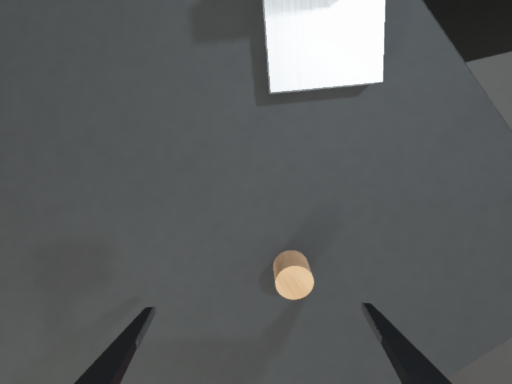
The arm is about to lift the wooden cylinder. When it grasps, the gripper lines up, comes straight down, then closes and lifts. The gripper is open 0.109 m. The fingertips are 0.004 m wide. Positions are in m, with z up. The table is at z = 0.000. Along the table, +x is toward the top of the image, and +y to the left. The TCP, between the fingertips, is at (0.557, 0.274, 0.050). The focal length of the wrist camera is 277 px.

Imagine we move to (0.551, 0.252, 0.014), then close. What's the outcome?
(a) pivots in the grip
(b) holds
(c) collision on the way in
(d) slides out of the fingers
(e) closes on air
b
